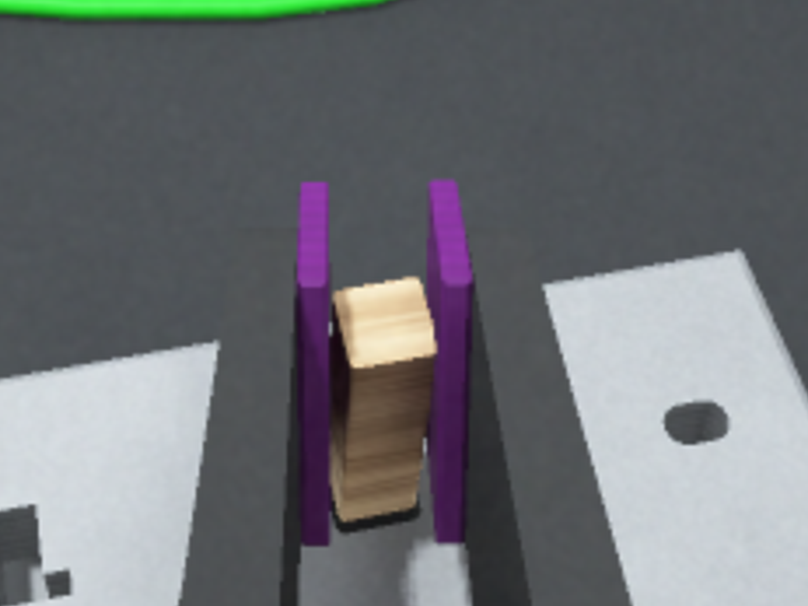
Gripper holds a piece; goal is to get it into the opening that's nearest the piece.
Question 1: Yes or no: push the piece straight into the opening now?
Yes. It's lined up and straight, so guide it straight in.

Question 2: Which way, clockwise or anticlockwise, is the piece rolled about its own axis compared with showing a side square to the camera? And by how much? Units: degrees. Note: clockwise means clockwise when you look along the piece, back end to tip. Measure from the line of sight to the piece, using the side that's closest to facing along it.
18° anticlockwise

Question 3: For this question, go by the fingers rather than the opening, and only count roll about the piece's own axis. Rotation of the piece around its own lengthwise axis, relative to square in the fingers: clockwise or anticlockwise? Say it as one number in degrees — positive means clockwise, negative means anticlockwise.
-12
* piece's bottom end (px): (369, 478)
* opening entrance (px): (370, 486)
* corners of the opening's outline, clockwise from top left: (318, 454), (402, 438), (423, 518), (336, 536)
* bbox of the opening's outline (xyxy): [318, 438, 423, 536]
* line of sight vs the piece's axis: 26°
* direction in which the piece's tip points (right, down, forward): [-0.05, 0.66, 0.75]
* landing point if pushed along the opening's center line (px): (368, 485)
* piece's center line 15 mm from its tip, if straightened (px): (378, 397)
